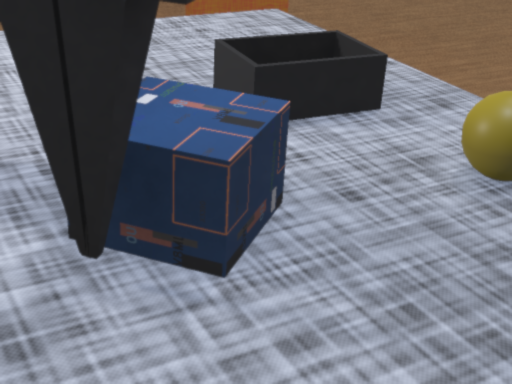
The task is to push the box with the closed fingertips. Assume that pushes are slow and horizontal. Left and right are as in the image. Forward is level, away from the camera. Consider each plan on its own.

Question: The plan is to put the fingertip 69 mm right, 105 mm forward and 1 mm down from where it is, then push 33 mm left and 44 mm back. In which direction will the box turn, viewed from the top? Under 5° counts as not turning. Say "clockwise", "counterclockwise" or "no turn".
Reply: no turn

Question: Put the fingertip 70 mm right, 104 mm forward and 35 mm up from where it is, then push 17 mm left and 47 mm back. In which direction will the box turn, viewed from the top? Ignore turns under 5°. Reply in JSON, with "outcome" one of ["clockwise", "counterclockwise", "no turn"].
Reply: {"outcome": "clockwise"}

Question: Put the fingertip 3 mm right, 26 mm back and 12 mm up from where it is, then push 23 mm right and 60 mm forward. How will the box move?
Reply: It slides along with almost no turn.

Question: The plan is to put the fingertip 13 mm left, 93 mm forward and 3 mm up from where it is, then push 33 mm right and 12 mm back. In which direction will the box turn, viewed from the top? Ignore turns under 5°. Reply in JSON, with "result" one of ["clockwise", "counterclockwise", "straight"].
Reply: {"result": "clockwise"}

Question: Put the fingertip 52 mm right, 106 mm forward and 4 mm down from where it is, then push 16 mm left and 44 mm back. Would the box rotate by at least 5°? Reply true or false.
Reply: false

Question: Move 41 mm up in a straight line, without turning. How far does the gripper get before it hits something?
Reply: All the way

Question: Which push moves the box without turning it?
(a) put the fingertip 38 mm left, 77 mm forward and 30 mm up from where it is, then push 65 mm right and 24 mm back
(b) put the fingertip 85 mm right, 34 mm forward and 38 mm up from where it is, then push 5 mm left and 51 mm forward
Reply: (a)

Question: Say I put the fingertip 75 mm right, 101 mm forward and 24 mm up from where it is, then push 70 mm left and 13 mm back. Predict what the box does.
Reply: It slides, and turns counterclockwise by about 20° (seen from above).

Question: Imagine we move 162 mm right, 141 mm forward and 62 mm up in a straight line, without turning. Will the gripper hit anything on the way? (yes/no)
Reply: yes

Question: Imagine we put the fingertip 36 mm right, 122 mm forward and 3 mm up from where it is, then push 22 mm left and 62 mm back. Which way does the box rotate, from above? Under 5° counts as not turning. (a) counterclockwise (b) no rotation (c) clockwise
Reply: a

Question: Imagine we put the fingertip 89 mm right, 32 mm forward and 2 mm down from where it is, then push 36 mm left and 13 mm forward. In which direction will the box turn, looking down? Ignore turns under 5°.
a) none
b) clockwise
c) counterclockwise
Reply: a

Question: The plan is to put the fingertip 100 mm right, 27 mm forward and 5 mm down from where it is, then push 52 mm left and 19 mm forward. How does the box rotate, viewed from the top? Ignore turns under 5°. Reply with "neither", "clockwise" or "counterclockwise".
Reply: neither

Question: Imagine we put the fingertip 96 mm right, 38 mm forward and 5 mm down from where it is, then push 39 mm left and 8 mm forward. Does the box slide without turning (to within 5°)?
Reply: Yes.
